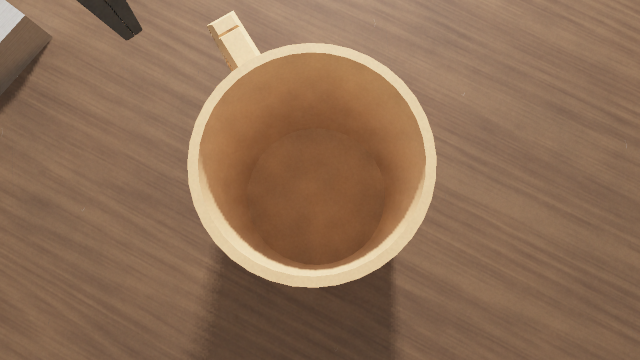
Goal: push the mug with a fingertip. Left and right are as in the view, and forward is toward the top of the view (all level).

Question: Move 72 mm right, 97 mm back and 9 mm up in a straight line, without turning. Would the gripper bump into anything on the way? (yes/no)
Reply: yes
